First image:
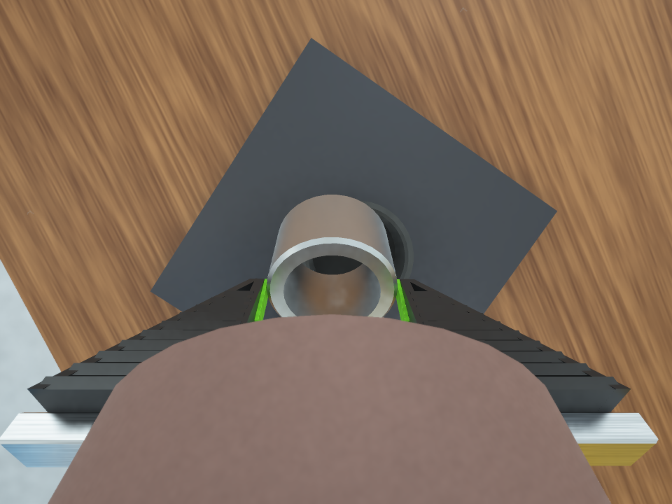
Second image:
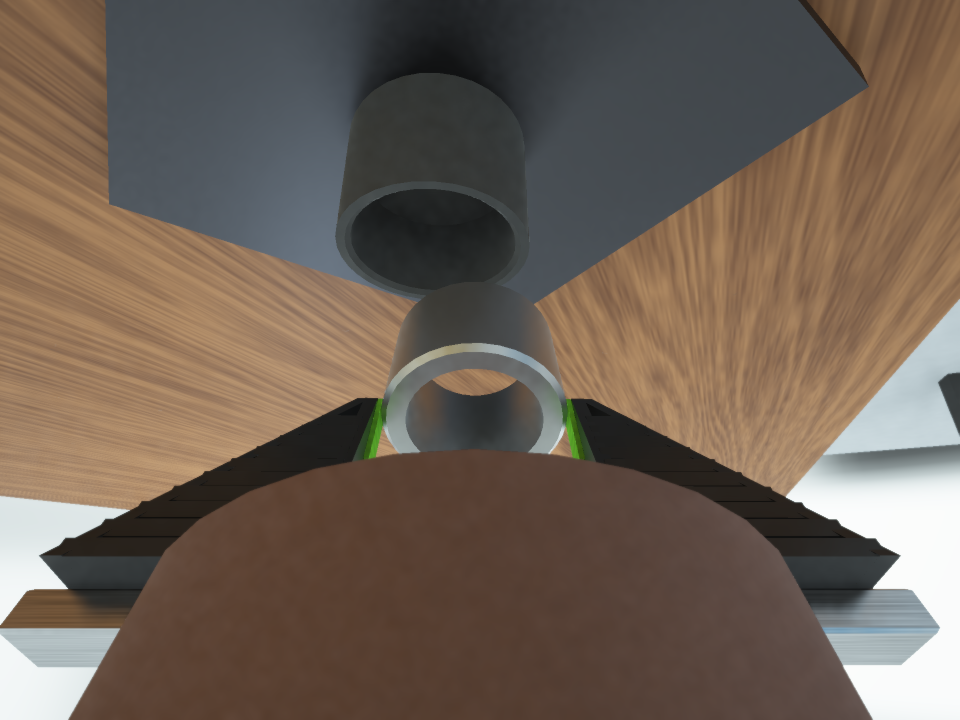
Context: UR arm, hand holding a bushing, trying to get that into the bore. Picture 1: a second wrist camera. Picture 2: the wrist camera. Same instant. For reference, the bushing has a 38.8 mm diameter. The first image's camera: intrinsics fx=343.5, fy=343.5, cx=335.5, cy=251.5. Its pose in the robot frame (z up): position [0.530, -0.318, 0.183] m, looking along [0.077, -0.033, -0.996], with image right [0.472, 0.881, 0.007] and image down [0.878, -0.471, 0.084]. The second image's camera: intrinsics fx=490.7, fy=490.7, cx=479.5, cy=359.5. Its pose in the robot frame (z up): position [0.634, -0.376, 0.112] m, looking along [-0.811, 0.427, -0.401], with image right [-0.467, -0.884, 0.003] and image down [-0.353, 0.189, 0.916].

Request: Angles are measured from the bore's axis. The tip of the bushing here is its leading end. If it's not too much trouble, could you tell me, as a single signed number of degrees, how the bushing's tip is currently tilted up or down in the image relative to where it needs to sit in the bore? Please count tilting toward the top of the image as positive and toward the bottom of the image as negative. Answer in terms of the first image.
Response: +30.8°
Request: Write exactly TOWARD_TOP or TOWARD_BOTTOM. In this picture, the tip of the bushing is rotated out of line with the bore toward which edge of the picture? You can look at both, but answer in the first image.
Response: TOWARD_TOP
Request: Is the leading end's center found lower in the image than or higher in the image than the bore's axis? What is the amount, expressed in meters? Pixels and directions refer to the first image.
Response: 0.0075 m higher
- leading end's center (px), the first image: (332, 243)
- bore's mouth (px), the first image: (357, 257)
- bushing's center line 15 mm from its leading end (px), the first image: (332, 270)
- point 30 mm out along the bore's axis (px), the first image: (362, 266)
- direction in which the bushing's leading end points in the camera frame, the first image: [-0.01, -0.58, 0.81]
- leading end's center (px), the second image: (474, 351)
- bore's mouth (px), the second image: (433, 251)
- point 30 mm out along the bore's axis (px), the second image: (429, 357)
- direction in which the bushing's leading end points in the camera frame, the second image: [-0.01, -0.58, 0.81]
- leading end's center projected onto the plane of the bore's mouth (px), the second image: (474, 267)
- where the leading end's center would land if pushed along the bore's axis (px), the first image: (332, 240)
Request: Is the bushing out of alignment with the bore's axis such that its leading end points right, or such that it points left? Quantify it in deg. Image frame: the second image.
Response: 1.5° right
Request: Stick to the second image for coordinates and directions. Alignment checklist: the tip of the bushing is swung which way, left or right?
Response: right
